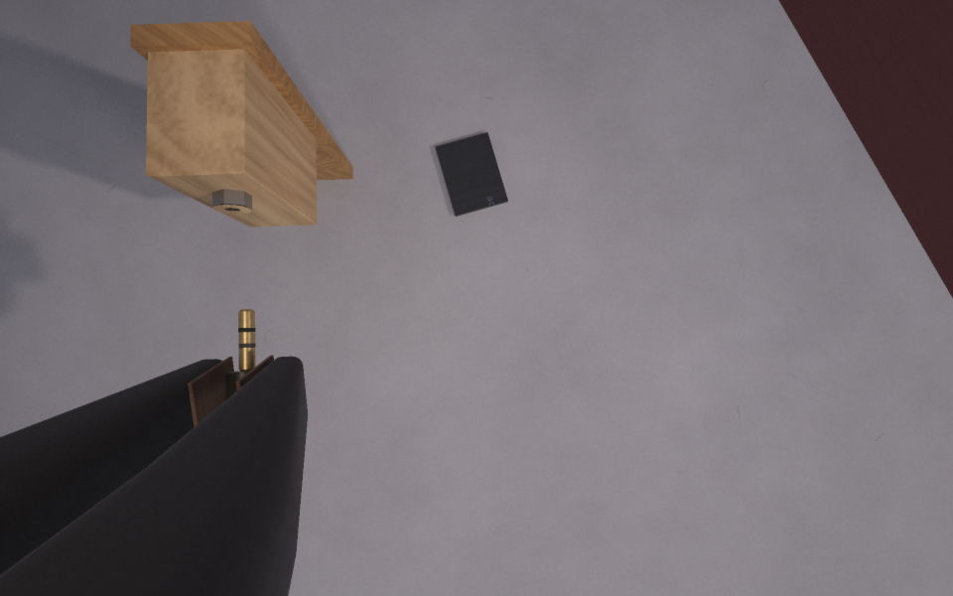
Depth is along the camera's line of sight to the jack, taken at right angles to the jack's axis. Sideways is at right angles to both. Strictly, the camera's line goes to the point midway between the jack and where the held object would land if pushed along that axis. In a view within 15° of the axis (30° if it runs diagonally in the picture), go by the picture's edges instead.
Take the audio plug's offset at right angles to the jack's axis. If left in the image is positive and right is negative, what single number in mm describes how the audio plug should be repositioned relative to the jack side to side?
+3.2 mm
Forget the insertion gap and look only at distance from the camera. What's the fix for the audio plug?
Move it away from the camera.
